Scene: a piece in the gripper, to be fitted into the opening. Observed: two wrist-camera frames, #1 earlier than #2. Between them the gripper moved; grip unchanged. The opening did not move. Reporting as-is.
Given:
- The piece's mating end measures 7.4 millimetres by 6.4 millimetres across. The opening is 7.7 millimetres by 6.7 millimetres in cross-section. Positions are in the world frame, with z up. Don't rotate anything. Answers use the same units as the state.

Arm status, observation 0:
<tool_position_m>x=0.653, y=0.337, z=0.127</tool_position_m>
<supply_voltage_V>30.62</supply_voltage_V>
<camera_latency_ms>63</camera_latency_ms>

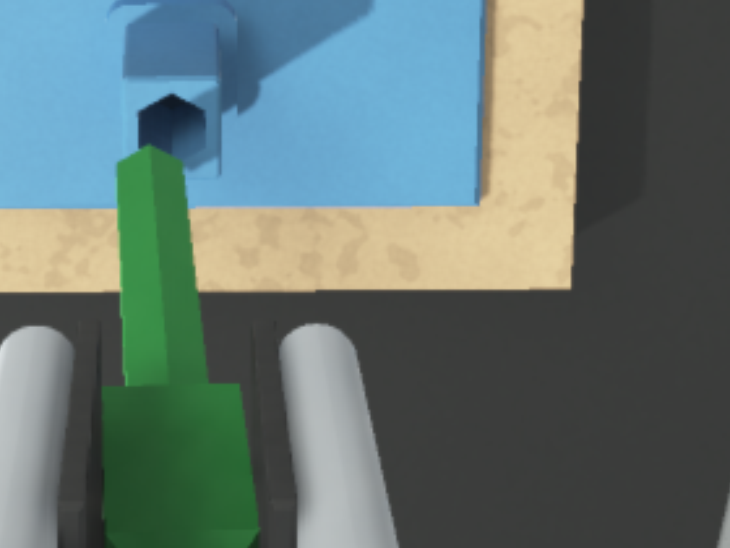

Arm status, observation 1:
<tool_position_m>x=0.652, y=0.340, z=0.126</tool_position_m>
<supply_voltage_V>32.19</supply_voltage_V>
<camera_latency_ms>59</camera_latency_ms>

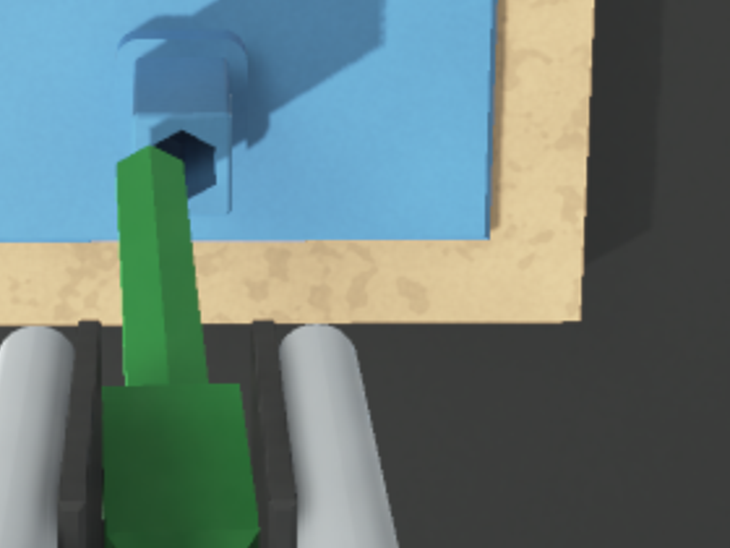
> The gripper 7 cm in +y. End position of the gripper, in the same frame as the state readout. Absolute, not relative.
x=0.652, y=0.410, z=0.126
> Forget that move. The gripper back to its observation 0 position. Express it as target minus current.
x=0.001, y=-0.003, z=0.001
